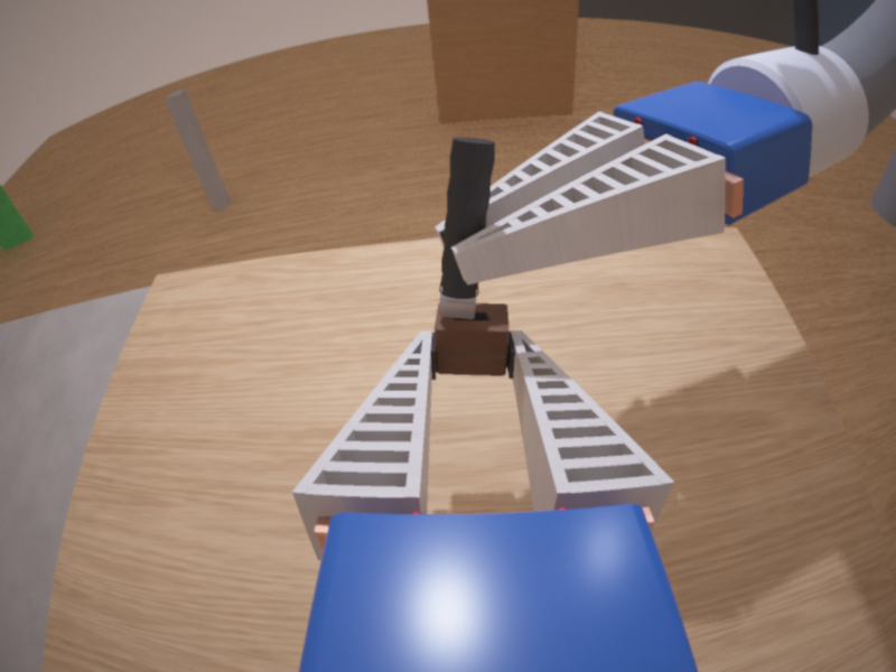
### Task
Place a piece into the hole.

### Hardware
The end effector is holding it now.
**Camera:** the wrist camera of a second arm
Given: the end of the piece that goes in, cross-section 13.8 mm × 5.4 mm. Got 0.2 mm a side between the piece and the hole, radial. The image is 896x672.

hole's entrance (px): [472, 316]
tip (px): [456, 314]
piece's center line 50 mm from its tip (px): [468, 191]
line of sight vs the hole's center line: 57°
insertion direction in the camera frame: [0.02, 0.81, 0.59]
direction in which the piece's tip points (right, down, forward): [-0.08, 0.82, 0.57]
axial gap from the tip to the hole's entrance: 1.1 mm
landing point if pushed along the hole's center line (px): [456, 316]
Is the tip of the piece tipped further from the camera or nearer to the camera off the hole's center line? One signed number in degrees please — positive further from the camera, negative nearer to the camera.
-1
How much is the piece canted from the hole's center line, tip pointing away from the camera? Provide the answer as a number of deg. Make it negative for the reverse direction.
-1
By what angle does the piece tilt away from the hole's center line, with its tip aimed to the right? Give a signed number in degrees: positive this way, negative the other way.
-6
